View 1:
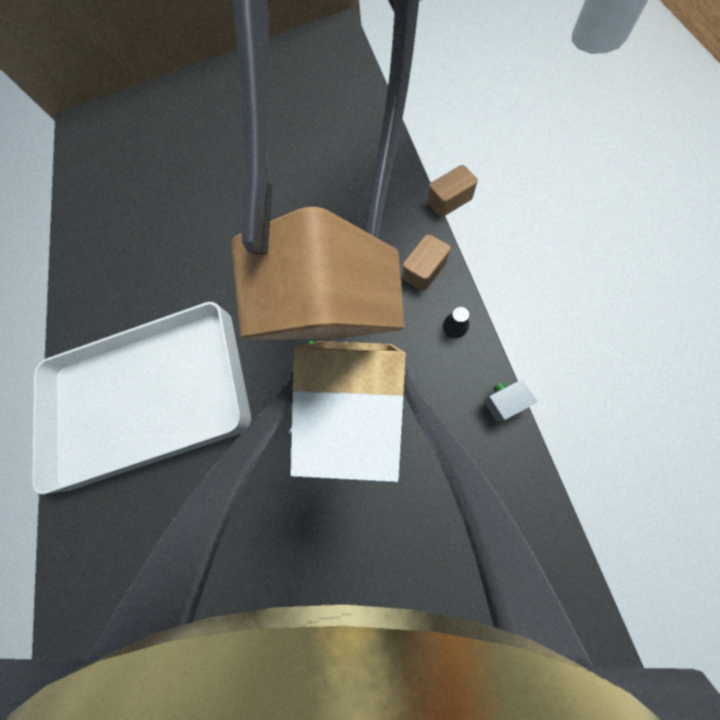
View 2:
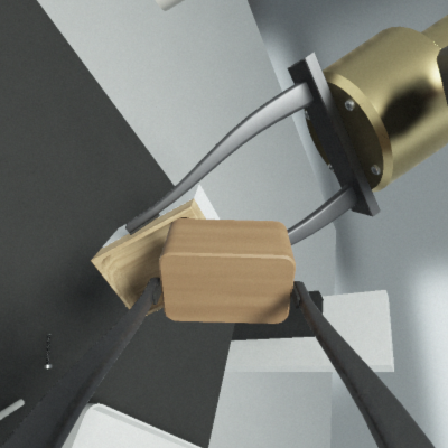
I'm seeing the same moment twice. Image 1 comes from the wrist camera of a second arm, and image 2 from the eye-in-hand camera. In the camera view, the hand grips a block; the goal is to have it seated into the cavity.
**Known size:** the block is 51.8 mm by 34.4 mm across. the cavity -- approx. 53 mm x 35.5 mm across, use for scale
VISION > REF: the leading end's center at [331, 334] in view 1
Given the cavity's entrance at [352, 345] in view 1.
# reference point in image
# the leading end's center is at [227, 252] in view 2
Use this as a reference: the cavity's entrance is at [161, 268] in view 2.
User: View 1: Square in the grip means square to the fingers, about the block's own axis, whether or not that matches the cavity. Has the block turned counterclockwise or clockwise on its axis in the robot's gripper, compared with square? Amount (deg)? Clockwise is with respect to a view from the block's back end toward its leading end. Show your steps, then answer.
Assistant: Across its leading end, its midline runs from [295, 339] to [374, 328]
Square in the fingers, that would run from [295, 339] to [374, 328]
So it's rolled about 0°
=> 0 degrees
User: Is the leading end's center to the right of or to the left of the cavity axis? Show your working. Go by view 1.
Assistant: Leading end at [331, 334], cavity at [352, 345]
Gap along the axis ≈ 5.3 mm
Pushed straight in, it lands at [331, 350]
Its miss has a component of 20.9 px left
Scale that way ≈ 2.58 px/mm
Offset = 20.9 / 2.58 = 8.1 mm
=> Left
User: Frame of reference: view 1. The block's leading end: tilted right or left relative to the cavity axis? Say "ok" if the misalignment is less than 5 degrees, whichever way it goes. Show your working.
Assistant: Leading end at [331, 334]
20 mm back along its center line: [326, 274]
If it were straight, that would be at [334, 273]
The difference has a component of 7.8 px left
At about 3.04 px/mm, that's 7.8 / 3.04 = 2.6 mm
Its back end leans asin(2.6 / 20) = 7° that way, so its leading end points right
=> Right
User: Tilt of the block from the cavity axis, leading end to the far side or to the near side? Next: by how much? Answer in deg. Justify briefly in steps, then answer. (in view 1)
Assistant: Leading end at [331, 334]
20 mm back along its center line: [326, 274]
If it were straight, that would be at [334, 273]
The difference has a component of 0.9 px to the far side
At about 0.53 px/mm, that's 0.9 / 0.53 = 1.7 mm
Its back end leans asin(1.7 / 20) = 5° that way, so its leading end points to the near side
=> Near side, 5 degrees
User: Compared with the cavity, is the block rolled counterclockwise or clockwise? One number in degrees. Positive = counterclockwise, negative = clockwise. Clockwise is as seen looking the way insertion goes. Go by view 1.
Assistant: -30
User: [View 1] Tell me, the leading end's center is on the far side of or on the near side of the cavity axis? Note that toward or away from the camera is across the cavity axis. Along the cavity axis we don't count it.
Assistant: Near side
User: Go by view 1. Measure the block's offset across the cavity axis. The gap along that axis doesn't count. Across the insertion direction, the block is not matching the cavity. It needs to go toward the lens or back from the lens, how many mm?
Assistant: Back from the lens, 33.2 mm.
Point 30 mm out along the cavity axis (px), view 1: [355, 276]
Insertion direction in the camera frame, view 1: [-0.04, 0.99, 0.10]
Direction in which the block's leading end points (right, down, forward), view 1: [0.09, 1.00, 0.02]
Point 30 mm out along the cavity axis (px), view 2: [148, 299]
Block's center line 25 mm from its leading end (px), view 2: [226, 285]
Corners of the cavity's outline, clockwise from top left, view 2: [95, 262], [189, 212], [226, 273], [138, 316]
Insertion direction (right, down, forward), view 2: [0.00, -0.44, 0.90]
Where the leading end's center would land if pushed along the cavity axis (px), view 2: [227, 247]
